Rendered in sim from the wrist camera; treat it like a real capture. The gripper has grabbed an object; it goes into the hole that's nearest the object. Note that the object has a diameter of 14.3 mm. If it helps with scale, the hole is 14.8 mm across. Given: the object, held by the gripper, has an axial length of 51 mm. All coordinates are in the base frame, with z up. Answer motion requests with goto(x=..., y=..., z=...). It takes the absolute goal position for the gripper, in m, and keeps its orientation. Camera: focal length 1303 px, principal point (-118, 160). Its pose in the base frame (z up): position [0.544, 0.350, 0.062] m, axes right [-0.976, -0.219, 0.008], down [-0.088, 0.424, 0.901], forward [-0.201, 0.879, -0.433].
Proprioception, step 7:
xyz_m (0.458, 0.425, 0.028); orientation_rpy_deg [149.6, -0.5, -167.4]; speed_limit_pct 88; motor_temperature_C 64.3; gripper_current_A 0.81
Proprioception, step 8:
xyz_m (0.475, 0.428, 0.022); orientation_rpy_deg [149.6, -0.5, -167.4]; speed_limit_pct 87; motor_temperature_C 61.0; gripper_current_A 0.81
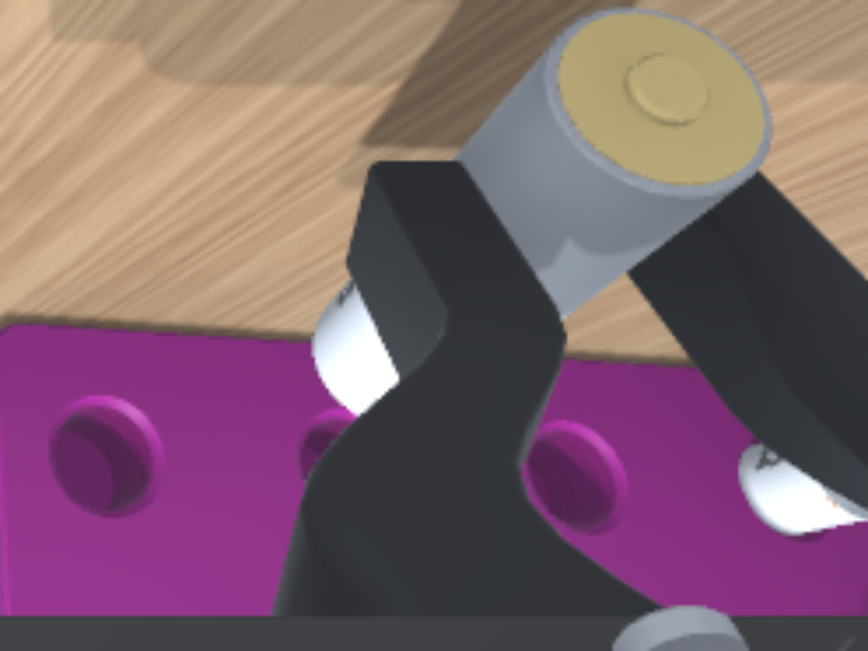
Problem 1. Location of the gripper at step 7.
(0.458, 0.425, 0.028)
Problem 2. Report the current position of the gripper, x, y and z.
(0.475, 0.428, 0.022)
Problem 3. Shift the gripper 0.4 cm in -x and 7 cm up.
goto(x=0.471, y=0.428, z=0.092)
